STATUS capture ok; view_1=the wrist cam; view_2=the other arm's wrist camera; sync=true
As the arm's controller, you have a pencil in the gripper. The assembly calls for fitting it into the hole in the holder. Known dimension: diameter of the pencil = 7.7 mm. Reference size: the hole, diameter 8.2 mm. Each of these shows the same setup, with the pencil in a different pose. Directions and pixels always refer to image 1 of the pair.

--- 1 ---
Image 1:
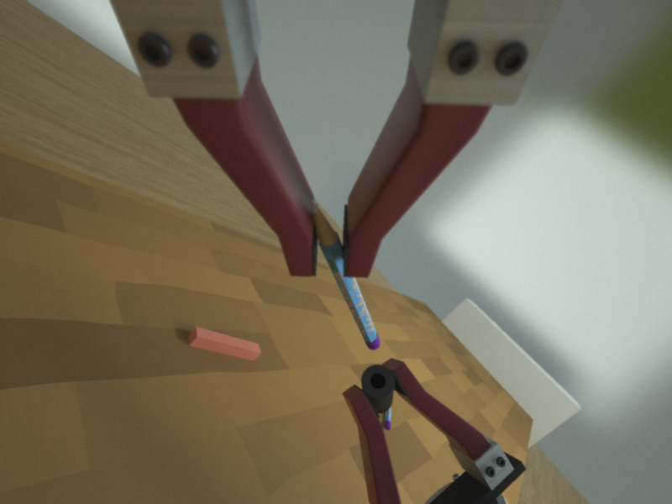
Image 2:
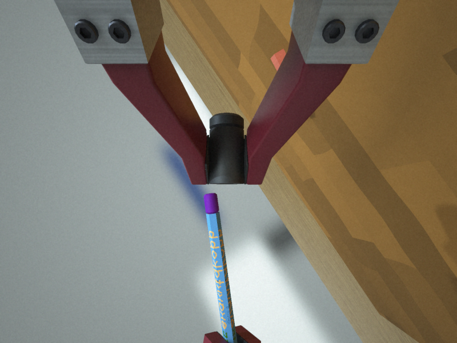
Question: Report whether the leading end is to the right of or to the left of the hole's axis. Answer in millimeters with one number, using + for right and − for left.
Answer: -2.0
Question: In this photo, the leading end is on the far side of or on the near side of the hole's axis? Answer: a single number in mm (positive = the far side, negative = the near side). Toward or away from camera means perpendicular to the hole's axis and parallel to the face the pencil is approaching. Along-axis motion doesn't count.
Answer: 18.3
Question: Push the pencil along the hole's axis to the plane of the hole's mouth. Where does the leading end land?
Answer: (373, 347)

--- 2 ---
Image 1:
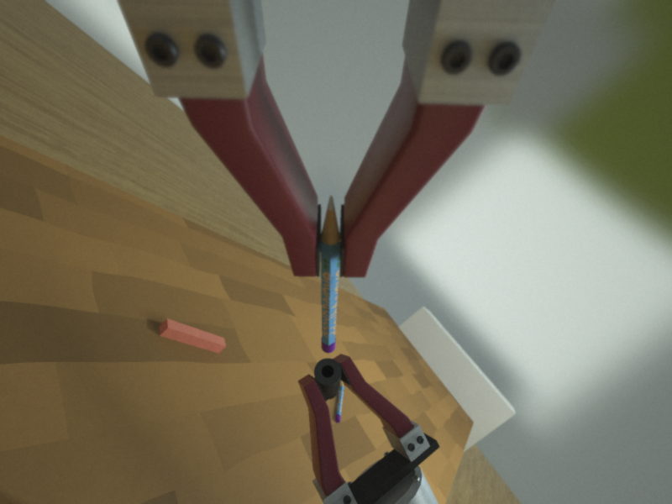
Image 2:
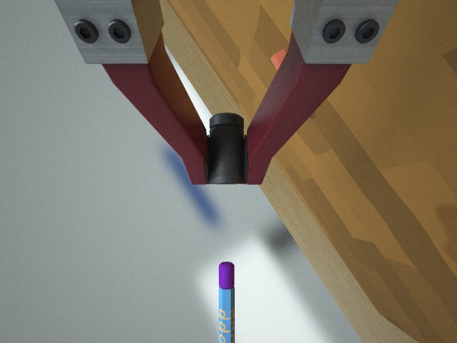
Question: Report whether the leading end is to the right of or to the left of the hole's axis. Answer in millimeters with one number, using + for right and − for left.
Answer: 0.0
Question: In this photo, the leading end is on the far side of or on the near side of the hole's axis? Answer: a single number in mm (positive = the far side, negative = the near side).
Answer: 0.0
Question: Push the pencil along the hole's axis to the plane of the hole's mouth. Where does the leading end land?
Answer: (327, 371)

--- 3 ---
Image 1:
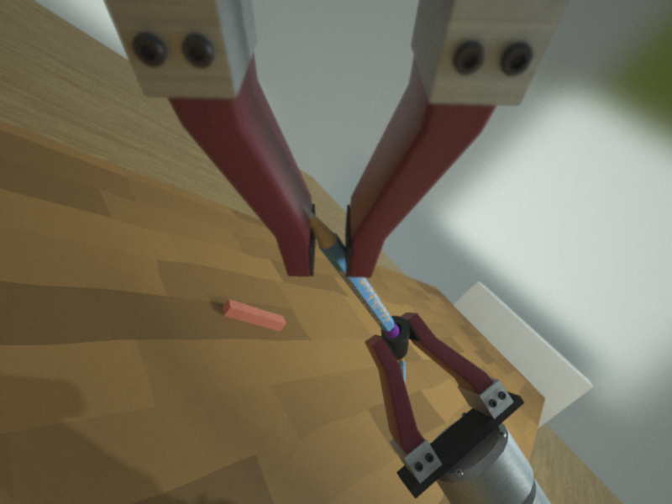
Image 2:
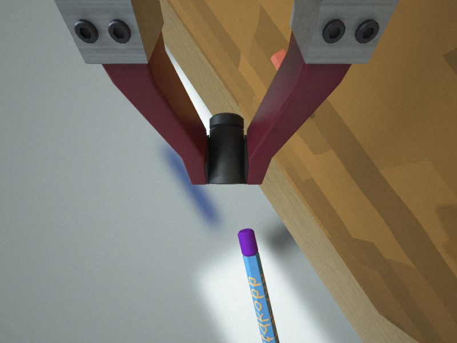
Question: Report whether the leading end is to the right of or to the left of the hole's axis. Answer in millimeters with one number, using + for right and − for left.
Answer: -1.4
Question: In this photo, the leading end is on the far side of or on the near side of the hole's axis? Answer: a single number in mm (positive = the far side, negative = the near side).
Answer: -11.6
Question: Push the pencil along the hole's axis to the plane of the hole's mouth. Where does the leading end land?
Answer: (392, 346)

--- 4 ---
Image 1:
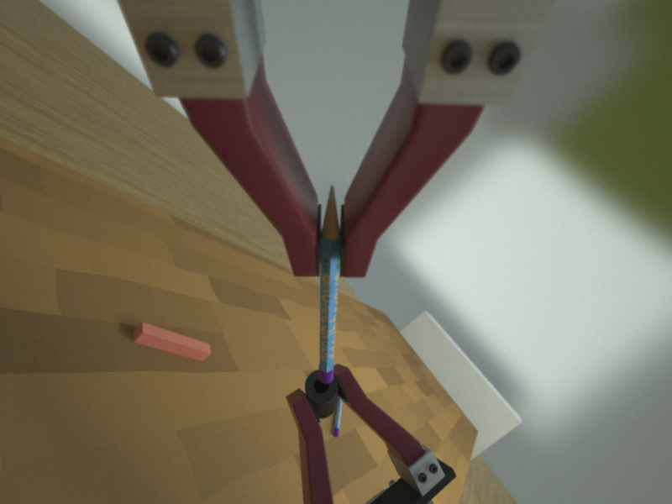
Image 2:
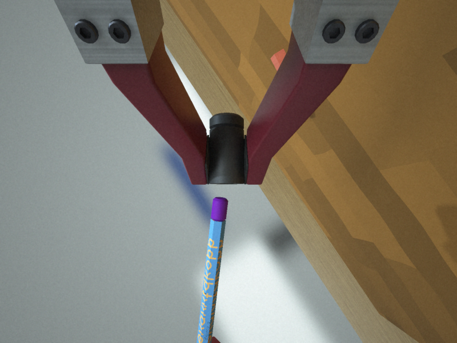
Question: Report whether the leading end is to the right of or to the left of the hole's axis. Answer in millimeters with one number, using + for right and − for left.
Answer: 2.5
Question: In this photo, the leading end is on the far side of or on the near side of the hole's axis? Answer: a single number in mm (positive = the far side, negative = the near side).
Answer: 1.6
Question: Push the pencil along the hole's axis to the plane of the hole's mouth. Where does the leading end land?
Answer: (325, 382)
